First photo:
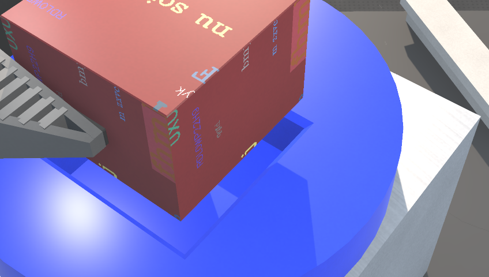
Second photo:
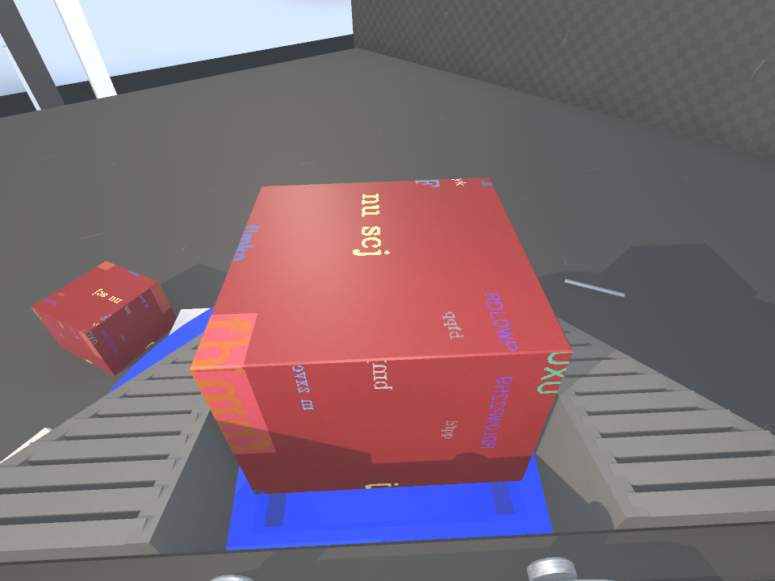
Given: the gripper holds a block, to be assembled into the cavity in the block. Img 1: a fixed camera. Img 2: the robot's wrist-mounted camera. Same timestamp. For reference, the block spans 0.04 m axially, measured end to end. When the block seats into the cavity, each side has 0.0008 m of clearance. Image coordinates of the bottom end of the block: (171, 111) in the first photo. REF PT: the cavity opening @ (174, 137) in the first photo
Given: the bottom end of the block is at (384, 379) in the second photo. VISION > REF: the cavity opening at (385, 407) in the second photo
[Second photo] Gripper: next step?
It's lined up and straight, so slide it straight in.
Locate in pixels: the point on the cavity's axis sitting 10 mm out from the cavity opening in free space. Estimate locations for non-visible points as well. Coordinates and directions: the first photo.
(171, 114)
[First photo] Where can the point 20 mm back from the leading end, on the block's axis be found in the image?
(165, 59)
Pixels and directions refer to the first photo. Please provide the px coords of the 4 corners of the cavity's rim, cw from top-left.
(41, 151), (166, 47), (304, 124), (184, 250)
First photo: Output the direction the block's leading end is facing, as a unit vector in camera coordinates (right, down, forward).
[0.01, 0.64, 0.77]
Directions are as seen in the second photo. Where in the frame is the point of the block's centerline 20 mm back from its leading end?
(382, 322)
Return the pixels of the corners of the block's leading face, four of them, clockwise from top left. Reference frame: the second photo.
(290, 309), (472, 301), (521, 481), (254, 495)
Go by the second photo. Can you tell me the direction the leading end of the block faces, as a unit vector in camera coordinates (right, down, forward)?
[0.02, 0.75, 0.66]
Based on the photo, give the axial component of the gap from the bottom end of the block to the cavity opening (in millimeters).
11.5
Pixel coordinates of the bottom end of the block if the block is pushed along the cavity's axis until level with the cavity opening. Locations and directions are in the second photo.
(385, 406)
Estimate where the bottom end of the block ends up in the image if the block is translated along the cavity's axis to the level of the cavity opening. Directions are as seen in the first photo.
(174, 137)
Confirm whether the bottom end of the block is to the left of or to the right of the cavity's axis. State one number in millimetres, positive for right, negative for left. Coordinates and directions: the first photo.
0.1
